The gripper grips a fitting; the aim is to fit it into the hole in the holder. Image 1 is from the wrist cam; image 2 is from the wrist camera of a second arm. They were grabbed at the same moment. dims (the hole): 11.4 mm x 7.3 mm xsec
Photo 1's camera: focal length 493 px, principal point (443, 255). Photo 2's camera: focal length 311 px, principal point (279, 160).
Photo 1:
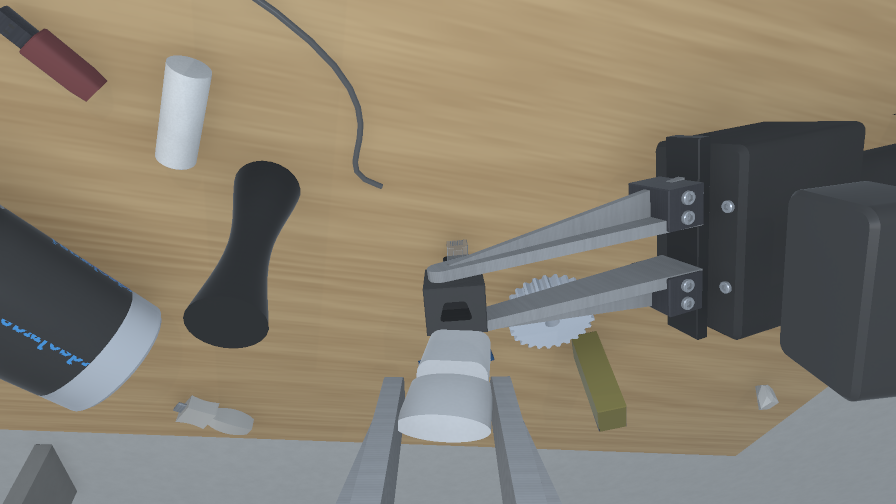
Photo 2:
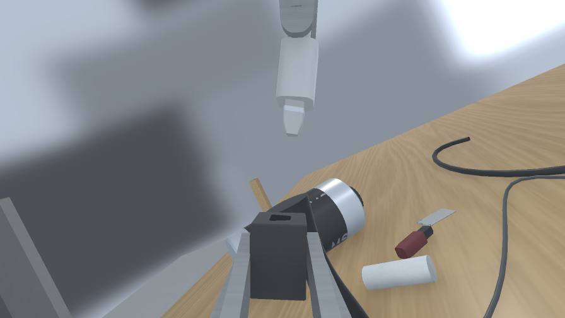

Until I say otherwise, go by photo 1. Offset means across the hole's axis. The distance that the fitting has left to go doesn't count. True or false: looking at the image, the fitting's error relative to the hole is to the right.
True
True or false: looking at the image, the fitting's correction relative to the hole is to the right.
False
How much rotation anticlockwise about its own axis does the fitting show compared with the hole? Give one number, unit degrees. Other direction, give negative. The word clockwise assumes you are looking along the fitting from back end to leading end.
-3.9
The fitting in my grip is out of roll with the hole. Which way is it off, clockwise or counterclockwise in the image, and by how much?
Clockwise, by 3.9°.
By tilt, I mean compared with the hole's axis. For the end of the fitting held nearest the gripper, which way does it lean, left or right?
left
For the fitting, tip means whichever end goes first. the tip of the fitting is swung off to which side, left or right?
right
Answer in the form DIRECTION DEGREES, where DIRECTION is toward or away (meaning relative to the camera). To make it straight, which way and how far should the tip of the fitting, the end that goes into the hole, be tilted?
toward 4.4
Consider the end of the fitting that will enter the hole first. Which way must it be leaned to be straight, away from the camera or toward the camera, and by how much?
Toward the camera, 4.4°
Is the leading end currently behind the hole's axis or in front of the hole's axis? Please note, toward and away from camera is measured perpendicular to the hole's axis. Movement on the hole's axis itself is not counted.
in front
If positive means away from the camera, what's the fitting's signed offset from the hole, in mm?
-3.8 mm
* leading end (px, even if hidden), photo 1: (463, 336)
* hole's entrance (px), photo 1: (455, 311)
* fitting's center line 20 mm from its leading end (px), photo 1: (456, 365)
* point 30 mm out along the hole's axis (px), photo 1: (457, 350)
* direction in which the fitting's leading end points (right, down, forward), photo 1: [0.12, -0.21, 0.97]
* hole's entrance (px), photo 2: (280, 217)
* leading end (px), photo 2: (292, 135)
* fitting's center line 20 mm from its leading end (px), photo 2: (297, 78)
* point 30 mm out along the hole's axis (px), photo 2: (281, 131)
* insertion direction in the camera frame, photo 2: [-0.01, 1.00, 0.01]
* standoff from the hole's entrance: 28.7 mm
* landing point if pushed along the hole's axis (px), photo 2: (291, 219)
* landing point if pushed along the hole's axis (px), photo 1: (460, 301)
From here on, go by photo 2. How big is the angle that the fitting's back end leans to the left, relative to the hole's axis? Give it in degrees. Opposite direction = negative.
-4.7
